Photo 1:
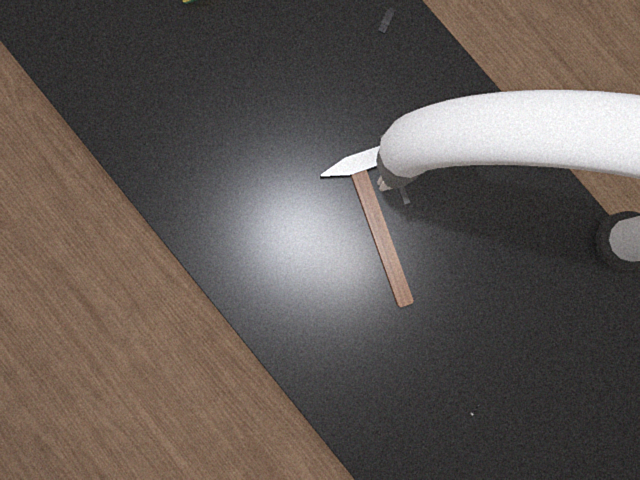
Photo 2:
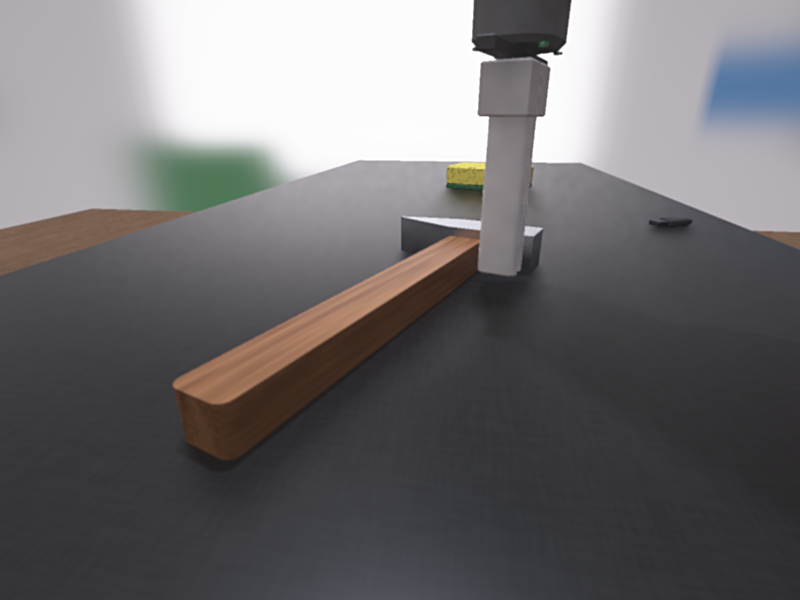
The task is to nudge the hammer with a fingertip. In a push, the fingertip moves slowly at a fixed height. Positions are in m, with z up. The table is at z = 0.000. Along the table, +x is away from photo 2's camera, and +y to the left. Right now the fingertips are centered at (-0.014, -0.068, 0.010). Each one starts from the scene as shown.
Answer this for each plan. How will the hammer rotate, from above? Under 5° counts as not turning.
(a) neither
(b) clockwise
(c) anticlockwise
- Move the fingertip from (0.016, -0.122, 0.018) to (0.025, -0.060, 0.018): a
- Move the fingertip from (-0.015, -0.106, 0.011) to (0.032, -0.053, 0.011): a
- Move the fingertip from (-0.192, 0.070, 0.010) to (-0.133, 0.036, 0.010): a
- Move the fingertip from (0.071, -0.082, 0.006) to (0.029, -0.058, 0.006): a
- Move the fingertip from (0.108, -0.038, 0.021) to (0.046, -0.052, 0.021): a
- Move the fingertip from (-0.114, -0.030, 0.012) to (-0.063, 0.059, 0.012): b
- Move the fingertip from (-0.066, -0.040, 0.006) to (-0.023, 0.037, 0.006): b
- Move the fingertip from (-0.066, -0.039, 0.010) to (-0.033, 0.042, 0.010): b
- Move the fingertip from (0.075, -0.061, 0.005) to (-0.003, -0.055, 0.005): a
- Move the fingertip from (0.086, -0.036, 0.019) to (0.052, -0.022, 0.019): c
